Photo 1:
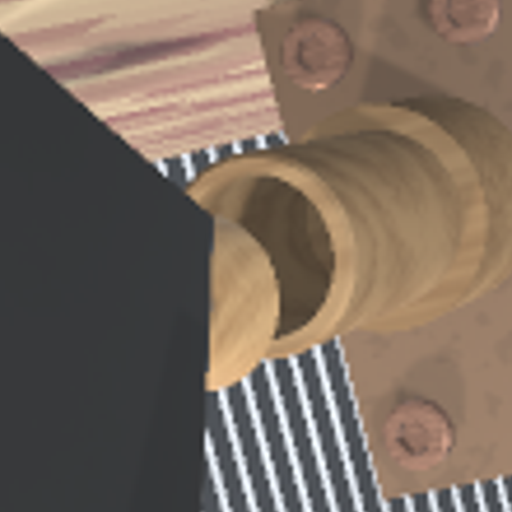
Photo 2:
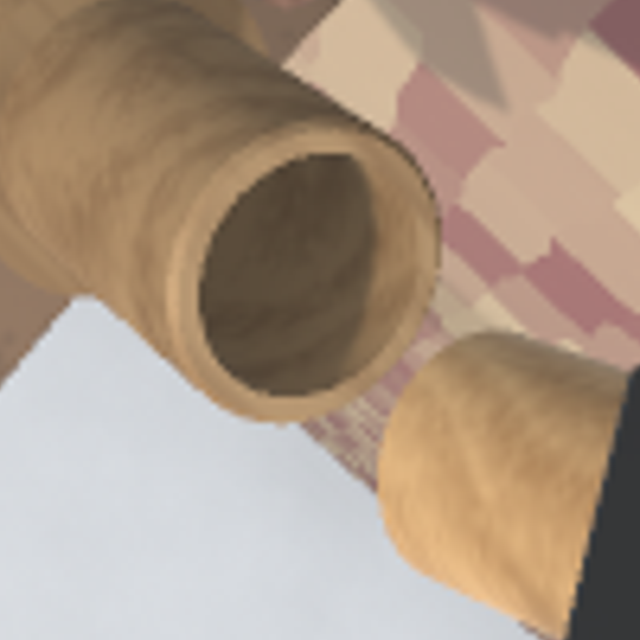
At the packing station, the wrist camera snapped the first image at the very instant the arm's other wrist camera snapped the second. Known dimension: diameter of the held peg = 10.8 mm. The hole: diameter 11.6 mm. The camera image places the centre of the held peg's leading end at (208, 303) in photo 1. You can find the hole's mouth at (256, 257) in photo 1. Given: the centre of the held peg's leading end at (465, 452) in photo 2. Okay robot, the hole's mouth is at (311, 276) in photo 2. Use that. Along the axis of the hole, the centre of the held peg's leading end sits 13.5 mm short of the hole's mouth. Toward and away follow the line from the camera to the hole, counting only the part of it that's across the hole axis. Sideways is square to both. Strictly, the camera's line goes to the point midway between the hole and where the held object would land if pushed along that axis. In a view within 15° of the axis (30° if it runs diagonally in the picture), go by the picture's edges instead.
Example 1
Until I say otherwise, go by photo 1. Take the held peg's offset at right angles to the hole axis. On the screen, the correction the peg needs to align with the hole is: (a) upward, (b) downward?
(a) upward
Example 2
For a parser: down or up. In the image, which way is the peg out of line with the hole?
down
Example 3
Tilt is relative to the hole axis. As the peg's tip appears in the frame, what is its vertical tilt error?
Tip tilted down
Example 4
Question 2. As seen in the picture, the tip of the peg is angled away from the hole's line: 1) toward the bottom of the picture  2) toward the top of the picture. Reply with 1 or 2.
1
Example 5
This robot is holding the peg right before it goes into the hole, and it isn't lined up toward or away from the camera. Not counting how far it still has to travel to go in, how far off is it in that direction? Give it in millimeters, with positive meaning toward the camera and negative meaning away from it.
+3 mm
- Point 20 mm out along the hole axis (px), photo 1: (113, 301)
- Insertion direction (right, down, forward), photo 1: [0.38, -0.06, 0.92]
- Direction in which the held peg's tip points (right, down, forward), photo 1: [0.43, 0.10, 0.90]
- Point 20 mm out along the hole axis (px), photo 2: (537, 445)
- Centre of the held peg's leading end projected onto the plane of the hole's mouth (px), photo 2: (320, 339)
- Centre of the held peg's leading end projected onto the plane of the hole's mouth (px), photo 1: (297, 272)
